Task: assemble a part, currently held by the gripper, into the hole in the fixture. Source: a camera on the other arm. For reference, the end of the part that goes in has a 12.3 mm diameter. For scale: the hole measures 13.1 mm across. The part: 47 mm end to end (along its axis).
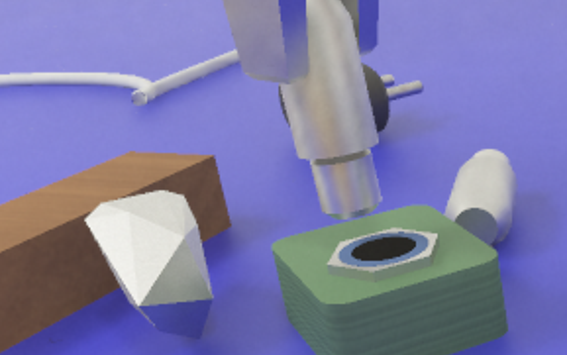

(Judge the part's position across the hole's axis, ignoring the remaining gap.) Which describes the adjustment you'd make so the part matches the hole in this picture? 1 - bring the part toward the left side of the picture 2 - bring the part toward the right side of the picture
2
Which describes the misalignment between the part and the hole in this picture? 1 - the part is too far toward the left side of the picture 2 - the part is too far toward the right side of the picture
1
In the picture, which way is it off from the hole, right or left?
left
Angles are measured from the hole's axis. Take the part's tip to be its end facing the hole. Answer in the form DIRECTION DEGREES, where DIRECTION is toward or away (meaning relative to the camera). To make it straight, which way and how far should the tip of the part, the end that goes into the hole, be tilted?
away 4.0
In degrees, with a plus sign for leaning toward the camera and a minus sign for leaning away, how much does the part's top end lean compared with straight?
-4.0°
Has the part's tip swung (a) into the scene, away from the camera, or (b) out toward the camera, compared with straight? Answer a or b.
b
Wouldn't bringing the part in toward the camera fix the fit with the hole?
Yes
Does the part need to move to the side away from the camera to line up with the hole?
No
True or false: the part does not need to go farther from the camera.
True
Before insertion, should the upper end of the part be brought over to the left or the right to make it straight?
right
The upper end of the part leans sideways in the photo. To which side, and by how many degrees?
Left, 2.3°
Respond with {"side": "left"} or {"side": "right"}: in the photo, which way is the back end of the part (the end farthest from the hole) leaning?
{"side": "left"}
